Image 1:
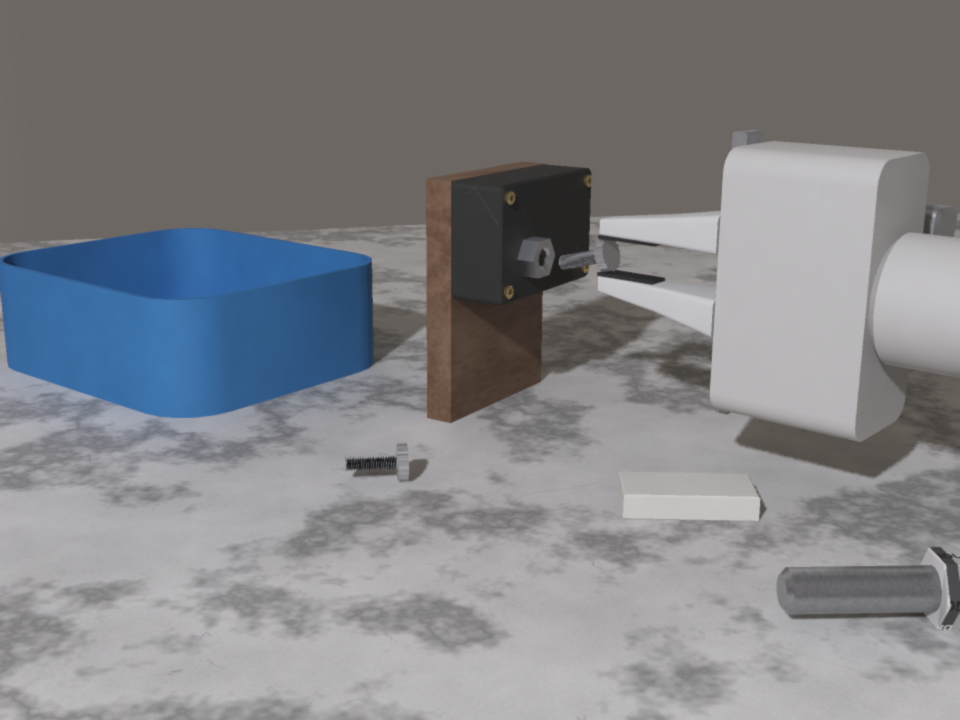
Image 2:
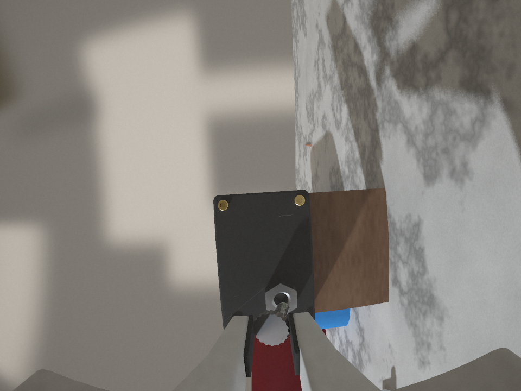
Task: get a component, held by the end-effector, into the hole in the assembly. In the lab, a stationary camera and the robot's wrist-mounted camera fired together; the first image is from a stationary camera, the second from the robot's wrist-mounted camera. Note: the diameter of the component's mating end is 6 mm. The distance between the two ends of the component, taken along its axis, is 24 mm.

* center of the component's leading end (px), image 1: (562, 262)
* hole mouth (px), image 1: (544, 258)
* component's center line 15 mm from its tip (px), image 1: (593, 257)
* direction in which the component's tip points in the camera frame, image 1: [-0.80, 0.10, 0.60]
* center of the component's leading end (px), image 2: (283, 307)
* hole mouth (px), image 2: (281, 300)
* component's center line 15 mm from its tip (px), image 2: (275, 321)
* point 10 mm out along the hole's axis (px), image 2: (282, 307)
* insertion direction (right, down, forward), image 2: [0.03, 0.07, 1.00]
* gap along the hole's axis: 9.3 mm
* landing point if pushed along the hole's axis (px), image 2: (282, 301)
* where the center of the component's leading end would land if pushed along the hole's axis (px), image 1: (543, 260)
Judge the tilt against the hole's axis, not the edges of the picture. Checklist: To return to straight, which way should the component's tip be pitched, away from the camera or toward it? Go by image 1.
The tip should be pitched 4° toward the camera.
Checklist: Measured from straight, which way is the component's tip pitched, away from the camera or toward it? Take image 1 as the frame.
The tip is pitched 4° away from the camera.
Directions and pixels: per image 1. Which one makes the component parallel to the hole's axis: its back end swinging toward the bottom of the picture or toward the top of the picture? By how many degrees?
15 degrees down
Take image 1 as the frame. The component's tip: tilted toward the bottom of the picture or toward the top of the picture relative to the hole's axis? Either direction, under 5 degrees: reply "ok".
down
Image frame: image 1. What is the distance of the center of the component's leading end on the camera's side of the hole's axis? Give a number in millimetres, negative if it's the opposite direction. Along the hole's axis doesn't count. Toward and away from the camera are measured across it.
0.5
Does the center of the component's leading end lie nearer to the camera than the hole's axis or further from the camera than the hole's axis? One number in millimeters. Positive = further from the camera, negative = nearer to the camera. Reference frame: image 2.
0.7
